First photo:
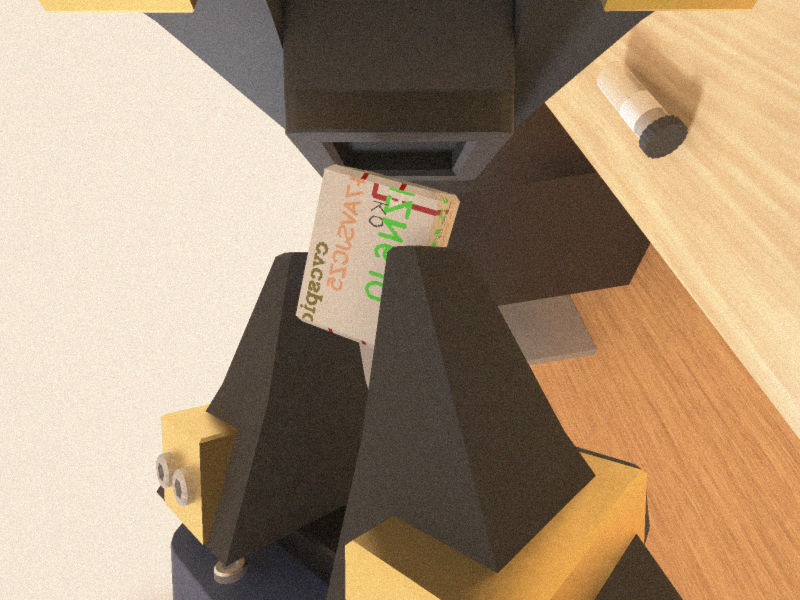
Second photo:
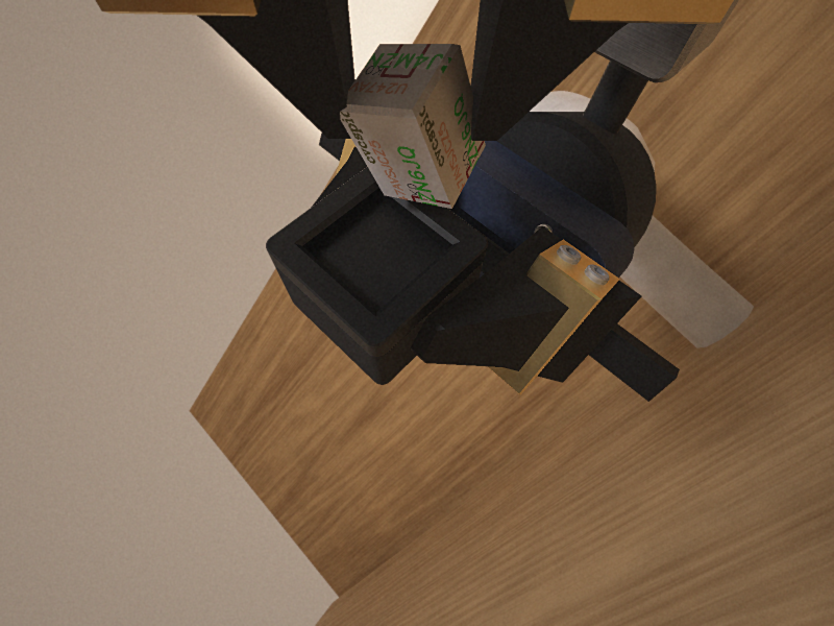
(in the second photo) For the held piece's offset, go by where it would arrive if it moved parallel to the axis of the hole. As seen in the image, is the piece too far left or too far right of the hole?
Too far right

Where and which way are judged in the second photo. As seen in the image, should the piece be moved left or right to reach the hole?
Left

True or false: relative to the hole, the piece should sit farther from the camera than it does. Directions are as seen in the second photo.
False

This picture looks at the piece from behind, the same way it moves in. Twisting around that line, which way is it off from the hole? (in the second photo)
Counterclockwise.

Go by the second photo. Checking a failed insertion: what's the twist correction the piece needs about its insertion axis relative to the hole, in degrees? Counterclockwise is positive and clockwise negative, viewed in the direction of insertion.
-16.1°

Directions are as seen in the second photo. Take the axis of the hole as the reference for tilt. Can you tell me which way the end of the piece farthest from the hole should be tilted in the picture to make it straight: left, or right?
Right

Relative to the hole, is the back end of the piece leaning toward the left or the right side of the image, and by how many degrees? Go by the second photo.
Toward the left side, 19.6 degrees

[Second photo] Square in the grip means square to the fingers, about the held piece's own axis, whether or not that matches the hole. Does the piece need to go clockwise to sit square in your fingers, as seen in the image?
No

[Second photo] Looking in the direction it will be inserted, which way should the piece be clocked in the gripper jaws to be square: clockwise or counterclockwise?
Counterclockwise

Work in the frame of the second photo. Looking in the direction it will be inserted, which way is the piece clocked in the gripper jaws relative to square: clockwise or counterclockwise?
Clockwise
